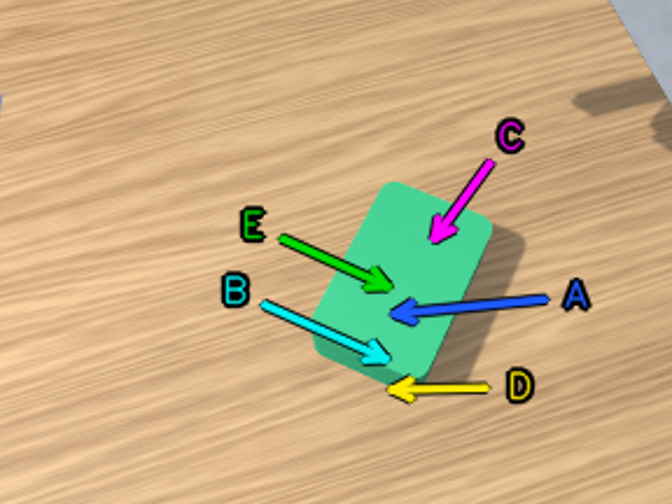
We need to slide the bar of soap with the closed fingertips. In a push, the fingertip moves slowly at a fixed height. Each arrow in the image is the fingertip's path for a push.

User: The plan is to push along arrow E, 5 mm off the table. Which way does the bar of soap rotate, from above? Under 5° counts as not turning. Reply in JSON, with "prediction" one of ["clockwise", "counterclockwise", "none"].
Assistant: {"prediction": "none"}
